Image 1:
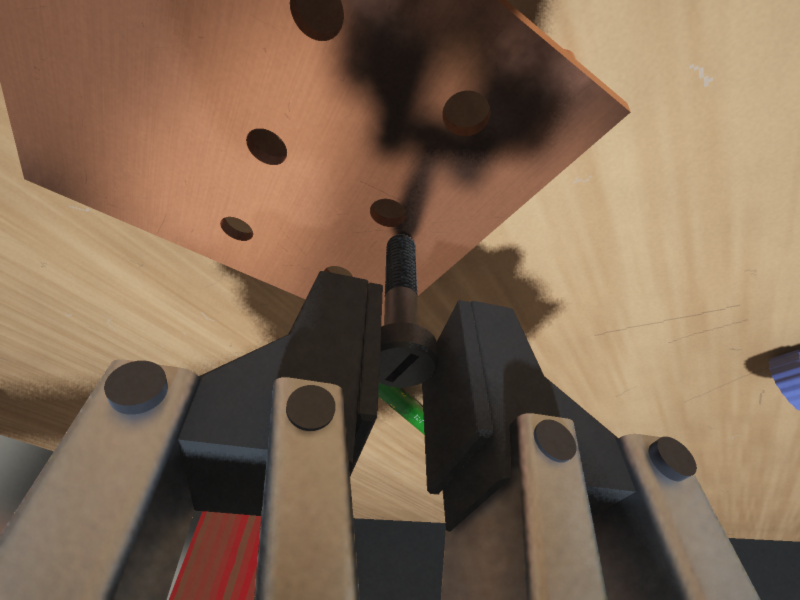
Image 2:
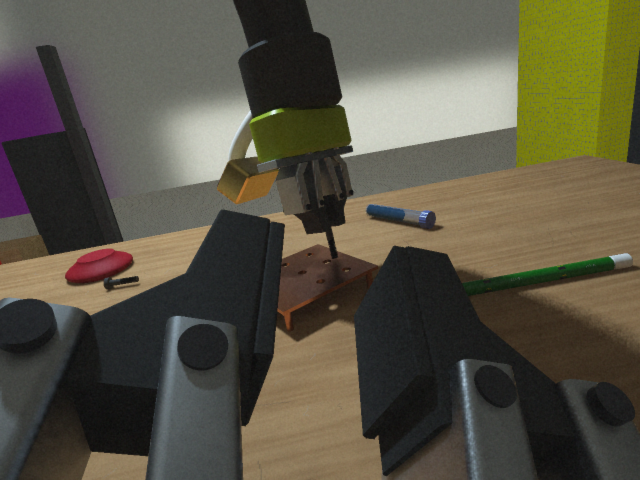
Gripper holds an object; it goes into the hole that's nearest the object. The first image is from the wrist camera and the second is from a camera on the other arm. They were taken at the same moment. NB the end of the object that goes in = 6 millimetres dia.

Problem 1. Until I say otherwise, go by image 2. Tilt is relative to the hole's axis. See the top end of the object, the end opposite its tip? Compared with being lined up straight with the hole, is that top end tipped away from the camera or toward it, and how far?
Away from the camera, 11 degrees.
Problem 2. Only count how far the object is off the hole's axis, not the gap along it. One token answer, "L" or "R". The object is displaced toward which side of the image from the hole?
R
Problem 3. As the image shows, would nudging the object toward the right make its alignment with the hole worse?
Yes
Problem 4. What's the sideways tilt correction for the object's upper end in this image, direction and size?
Right, 5°
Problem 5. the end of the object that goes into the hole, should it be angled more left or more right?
left
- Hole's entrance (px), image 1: [387, 213]
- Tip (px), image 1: [400, 245]
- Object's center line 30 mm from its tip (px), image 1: [401, 364]
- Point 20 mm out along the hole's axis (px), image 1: [369, 293]
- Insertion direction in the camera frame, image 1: [0.13, -0.79, 0.59]
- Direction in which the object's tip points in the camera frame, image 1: [0.00, -0.70, 0.72]
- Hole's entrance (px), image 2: [326, 261]
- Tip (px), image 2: [335, 257]
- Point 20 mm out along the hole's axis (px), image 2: [323, 238]
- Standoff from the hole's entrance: 2.2 mm
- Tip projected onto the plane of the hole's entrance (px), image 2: [335, 260]
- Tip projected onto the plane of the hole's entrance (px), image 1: [402, 237]
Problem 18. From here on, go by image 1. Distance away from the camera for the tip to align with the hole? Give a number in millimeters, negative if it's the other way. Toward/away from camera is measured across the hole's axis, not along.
-5.8
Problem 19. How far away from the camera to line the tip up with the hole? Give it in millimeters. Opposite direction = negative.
-5.8
